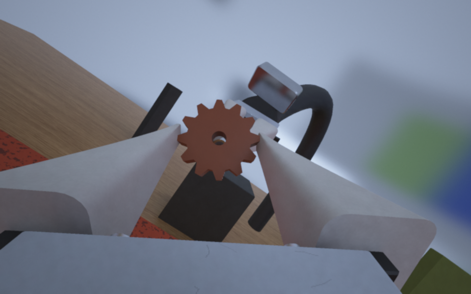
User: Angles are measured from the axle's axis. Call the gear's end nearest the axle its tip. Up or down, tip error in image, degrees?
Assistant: Down 9°
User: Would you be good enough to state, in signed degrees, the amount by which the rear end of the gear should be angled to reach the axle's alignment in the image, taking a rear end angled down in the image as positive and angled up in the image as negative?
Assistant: +9°
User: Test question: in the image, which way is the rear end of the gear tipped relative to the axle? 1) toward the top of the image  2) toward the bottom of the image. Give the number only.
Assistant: 1
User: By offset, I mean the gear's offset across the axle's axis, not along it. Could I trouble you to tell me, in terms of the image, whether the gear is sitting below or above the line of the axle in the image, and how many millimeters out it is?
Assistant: Above, 2.5 mm
